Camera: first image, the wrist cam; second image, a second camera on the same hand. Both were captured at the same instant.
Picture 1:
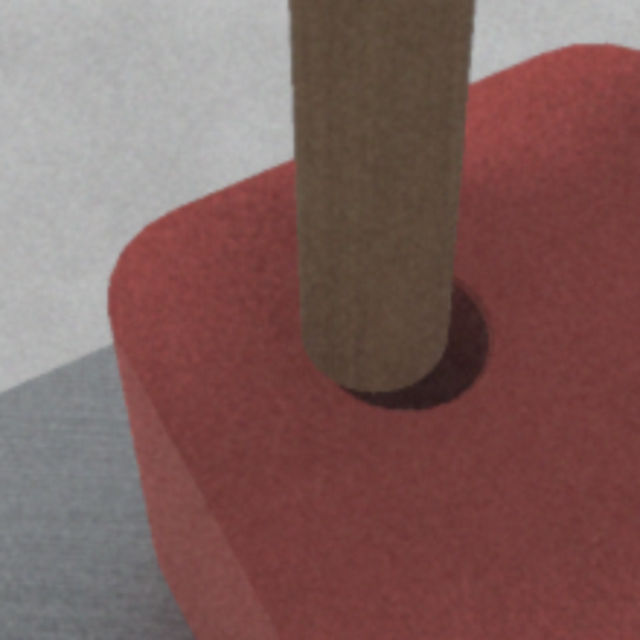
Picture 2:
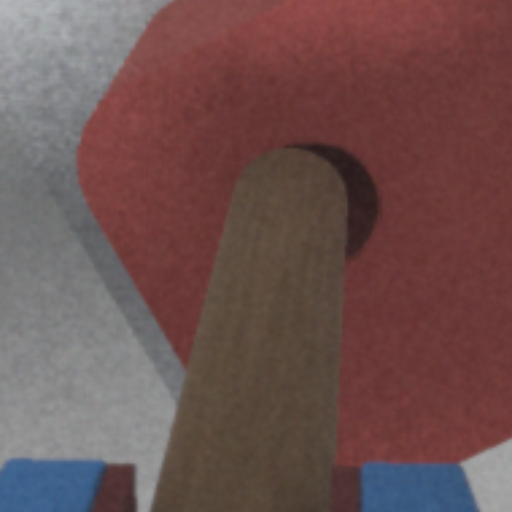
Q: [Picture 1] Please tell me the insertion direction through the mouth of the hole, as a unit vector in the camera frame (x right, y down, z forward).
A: [0.03, 0.62, 0.79]
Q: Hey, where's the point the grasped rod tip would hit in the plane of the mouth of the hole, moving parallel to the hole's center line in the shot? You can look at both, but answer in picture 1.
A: [374, 329]
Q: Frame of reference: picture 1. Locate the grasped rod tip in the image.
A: [374, 328]
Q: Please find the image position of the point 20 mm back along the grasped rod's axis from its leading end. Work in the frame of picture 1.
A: [378, 170]
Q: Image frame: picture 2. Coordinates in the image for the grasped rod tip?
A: [289, 203]
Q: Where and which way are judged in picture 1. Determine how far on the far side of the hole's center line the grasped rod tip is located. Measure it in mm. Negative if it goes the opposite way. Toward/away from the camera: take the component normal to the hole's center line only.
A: +0.4
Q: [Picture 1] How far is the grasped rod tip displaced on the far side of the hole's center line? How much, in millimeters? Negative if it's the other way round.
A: +0.4
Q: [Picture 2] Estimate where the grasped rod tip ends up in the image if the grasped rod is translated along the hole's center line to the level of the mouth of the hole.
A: [290, 202]
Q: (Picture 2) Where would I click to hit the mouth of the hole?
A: [313, 207]
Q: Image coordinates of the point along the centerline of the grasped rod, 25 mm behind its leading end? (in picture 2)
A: [275, 299]
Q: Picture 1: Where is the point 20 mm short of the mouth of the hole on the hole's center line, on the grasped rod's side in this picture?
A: [412, 176]
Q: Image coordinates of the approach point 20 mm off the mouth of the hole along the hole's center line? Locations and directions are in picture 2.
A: [305, 282]
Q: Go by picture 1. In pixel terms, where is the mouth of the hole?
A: [404, 335]
